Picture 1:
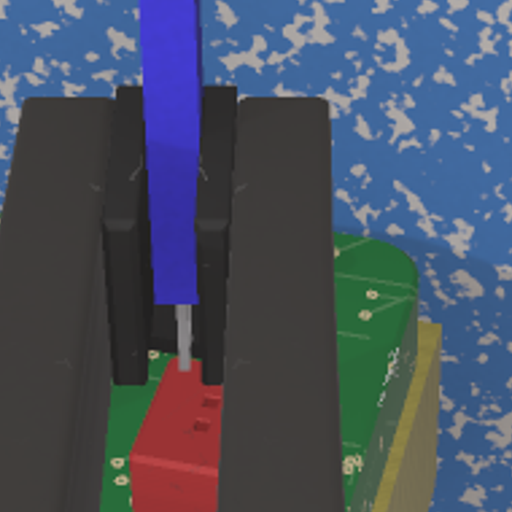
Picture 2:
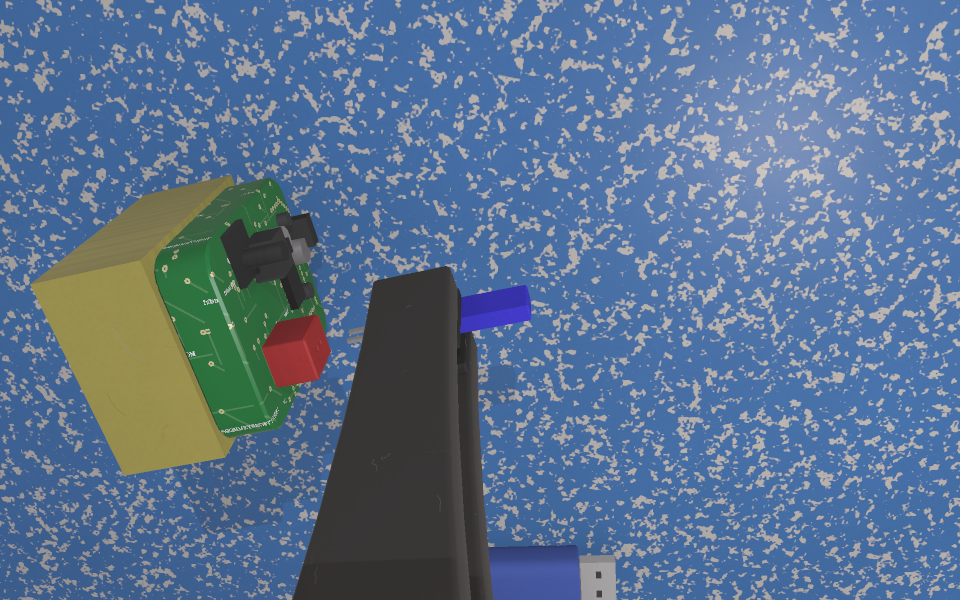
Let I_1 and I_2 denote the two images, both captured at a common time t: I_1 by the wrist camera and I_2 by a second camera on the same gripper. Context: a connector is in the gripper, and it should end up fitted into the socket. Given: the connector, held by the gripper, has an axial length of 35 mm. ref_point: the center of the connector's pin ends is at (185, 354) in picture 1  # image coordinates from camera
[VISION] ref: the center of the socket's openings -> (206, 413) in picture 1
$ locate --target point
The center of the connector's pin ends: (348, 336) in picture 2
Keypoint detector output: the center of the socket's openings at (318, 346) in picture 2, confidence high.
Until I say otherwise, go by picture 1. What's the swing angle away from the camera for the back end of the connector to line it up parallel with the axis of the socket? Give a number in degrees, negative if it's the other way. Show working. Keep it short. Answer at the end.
Tip at (185, 354)
30 mm back along its center line: (170, 17)
If it were straight, that would be at (169, 16)
The difference has a component of 1.3 px nearer to the camera
At about 8.9 px/mm, that's 1.3 / 8.9 = 0.1 mm
Its back end leans asin(0.1 / 30) = 0° that way
Final answer: 0
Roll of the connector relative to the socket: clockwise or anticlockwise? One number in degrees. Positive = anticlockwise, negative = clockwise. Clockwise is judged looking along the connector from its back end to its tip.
14
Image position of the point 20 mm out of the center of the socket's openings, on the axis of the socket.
(197, 206)
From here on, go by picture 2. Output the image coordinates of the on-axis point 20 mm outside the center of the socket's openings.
(419, 326)
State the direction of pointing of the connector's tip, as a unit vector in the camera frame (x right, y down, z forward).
[-0.97, 0.19, 0.15]
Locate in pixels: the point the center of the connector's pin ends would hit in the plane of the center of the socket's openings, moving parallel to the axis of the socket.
(315, 343)
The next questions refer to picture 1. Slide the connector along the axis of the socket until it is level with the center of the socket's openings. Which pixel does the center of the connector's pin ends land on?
(188, 418)
